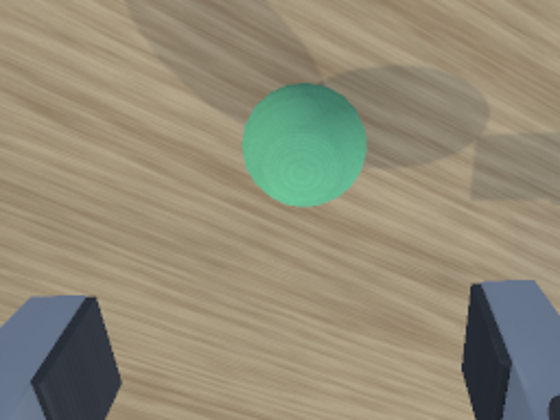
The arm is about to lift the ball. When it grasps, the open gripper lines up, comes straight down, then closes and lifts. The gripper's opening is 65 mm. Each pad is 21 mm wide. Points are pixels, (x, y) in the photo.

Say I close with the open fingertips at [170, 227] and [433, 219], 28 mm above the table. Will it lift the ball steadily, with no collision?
No
